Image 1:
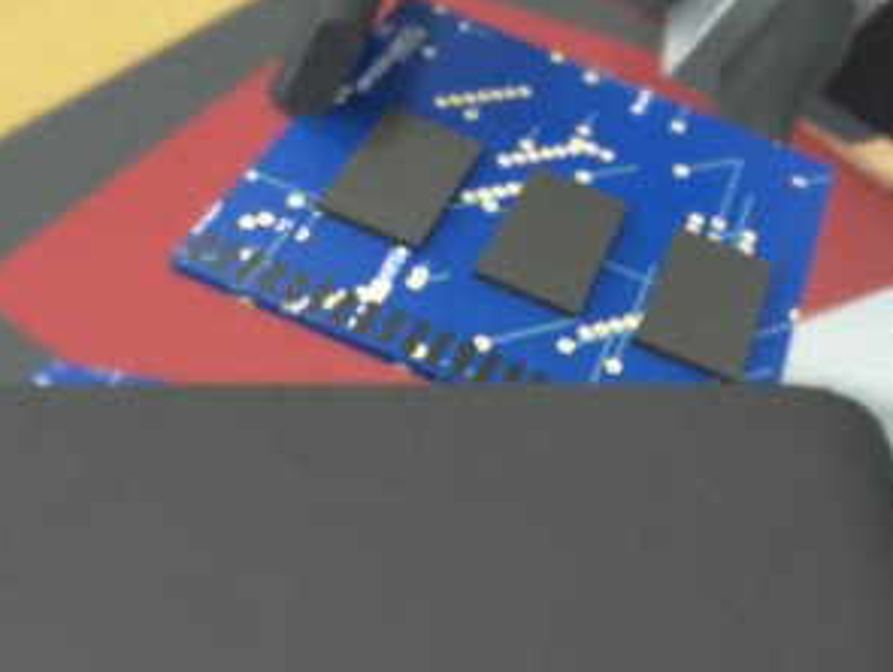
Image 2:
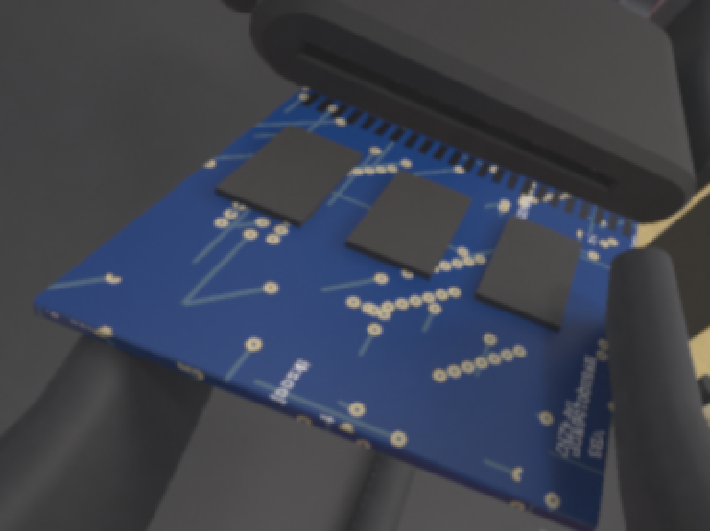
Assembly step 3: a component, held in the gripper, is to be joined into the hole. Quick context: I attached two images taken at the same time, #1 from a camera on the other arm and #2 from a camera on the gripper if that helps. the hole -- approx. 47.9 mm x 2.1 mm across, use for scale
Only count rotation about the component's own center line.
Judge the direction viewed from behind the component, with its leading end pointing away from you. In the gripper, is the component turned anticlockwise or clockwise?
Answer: clockwise

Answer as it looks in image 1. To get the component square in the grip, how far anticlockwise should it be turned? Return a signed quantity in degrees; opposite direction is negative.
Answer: -19

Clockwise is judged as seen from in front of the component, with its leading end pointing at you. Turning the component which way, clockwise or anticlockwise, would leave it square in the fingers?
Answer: clockwise

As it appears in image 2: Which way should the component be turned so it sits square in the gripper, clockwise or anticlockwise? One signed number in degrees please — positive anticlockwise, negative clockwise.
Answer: 19

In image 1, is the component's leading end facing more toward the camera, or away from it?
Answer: toward
